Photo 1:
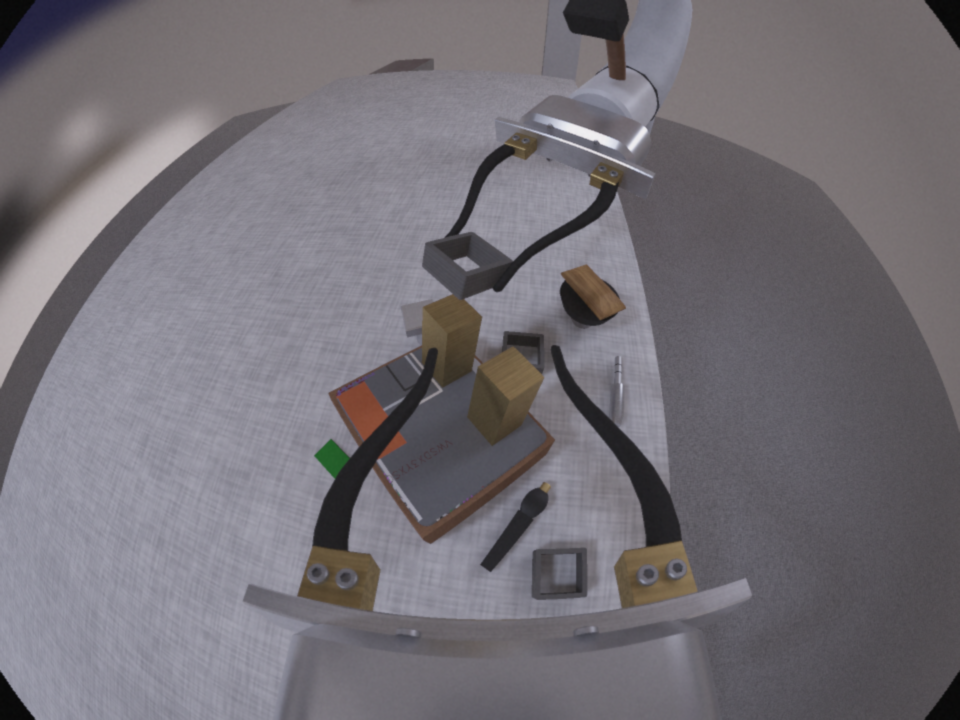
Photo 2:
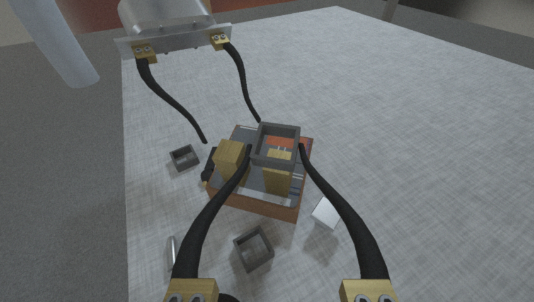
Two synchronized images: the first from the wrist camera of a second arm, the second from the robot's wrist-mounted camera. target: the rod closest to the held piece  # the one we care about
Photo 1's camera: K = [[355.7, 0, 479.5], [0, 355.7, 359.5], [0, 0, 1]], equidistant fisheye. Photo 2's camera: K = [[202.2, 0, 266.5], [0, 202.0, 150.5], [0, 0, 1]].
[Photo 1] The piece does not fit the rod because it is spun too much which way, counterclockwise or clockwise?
counterclockwise

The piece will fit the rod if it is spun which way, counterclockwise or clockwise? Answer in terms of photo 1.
clockwise

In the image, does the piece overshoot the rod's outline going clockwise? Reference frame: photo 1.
No.

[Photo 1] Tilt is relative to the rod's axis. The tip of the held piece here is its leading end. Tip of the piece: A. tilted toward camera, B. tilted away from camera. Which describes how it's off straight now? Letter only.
A

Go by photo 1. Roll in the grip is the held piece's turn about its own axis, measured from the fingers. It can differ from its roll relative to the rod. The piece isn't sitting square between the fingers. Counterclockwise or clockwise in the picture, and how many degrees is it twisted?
Clockwise, 13°

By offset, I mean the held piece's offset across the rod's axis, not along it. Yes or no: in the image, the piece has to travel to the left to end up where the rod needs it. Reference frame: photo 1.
Yes

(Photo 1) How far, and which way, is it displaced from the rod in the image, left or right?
3.9 mm right

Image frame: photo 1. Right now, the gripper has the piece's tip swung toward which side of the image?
Left

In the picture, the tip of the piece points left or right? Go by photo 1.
left

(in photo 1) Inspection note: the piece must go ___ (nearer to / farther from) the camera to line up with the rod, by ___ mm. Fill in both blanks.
Nearer to, 3.7 mm

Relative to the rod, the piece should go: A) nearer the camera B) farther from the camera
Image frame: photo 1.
A
